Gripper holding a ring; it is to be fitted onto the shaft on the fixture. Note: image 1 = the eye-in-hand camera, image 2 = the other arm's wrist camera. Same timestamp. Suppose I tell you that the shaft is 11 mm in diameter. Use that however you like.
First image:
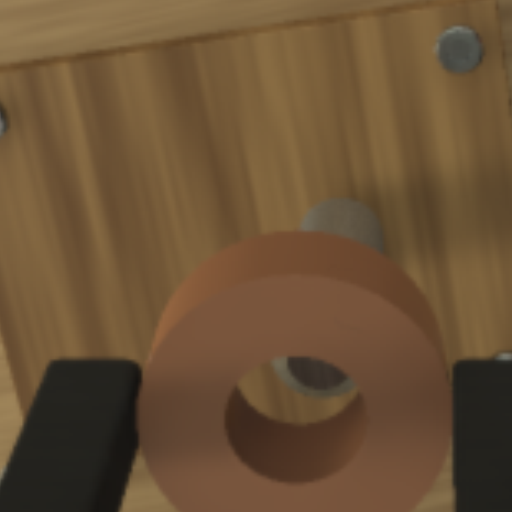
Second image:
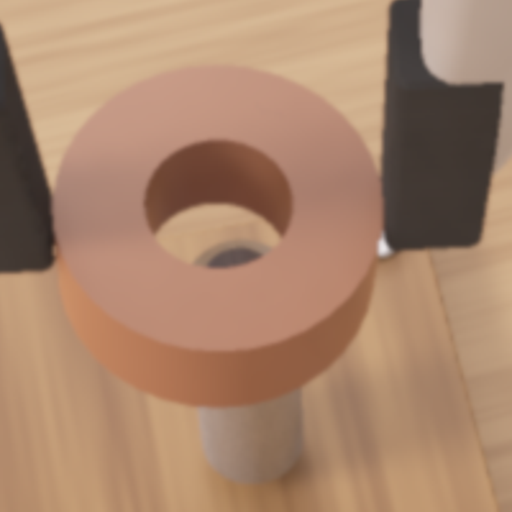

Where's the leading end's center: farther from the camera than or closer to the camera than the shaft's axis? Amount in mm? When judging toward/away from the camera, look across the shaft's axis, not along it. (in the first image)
0 mm
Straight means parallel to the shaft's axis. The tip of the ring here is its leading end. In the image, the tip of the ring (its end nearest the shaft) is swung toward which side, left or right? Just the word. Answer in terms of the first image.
left
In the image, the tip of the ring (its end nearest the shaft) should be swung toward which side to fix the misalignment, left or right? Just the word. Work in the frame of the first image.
right
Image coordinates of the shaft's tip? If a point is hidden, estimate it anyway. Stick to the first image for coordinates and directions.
(320, 359)
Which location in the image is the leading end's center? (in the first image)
(299, 365)
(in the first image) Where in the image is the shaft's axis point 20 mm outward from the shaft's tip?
(303, 456)
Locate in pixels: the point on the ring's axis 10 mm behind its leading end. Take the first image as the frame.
(296, 411)
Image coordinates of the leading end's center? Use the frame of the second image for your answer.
(217, 266)
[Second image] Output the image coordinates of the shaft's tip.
(238, 279)
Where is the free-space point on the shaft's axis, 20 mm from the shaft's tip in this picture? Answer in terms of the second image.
(229, 171)
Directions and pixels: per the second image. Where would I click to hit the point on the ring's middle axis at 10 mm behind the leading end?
(218, 213)
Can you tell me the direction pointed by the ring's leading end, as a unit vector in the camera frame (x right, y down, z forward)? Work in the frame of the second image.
[-0.05, 0.50, 0.86]
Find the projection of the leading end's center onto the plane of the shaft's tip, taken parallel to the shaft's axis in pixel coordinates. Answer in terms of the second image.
(218, 277)
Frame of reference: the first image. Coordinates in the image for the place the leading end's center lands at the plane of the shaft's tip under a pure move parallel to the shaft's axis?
(301, 356)
